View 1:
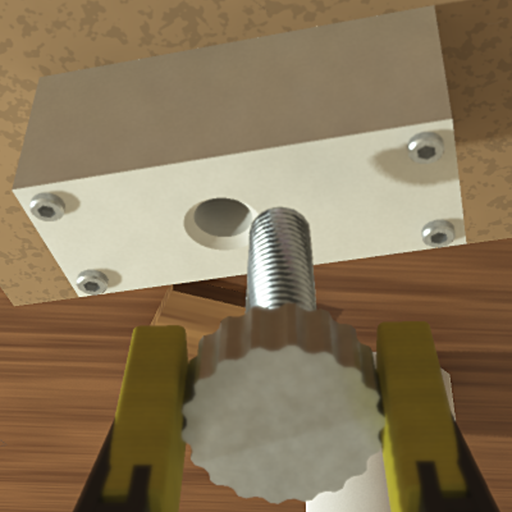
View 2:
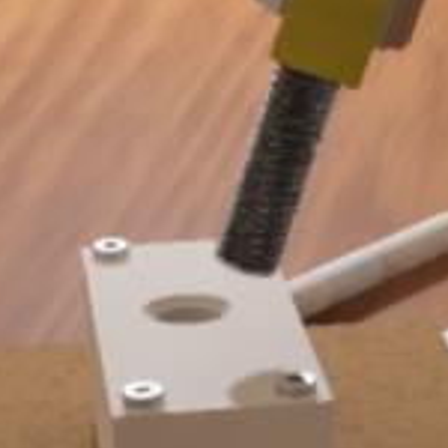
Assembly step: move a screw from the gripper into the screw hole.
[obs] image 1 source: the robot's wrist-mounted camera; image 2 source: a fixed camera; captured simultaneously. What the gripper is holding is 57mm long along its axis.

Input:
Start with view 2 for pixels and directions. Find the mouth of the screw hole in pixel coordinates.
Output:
(187, 308)
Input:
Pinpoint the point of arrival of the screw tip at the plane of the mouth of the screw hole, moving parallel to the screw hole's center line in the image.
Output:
(247, 332)
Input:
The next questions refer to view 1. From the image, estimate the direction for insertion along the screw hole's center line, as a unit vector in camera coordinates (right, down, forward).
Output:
[0.01, -0.78, 0.63]
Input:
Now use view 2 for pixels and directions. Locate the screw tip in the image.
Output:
(244, 263)
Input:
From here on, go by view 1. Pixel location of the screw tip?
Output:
(279, 232)
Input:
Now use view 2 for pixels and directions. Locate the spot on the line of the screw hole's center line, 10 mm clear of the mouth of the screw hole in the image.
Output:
(184, 256)
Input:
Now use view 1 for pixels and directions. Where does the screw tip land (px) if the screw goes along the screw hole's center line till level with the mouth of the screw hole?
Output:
(280, 184)
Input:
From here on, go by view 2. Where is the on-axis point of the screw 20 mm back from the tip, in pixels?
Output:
(279, 158)
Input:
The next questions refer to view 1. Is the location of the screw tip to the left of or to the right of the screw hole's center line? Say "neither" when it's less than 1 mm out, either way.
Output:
right
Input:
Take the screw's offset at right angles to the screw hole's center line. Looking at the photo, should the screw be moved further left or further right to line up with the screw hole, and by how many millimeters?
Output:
Further left, 11 mm
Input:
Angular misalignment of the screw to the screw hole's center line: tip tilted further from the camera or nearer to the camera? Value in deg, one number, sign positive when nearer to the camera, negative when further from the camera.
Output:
-19.7
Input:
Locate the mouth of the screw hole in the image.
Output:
(222, 224)
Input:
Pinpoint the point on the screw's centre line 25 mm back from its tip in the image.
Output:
(281, 304)
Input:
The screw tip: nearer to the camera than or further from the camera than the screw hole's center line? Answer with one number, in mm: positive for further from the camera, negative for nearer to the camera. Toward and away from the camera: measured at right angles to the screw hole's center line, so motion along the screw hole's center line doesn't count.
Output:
-13
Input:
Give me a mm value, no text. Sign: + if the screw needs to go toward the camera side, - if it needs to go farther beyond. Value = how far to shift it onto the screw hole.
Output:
-13
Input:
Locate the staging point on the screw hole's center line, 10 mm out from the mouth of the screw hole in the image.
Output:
(220, 261)
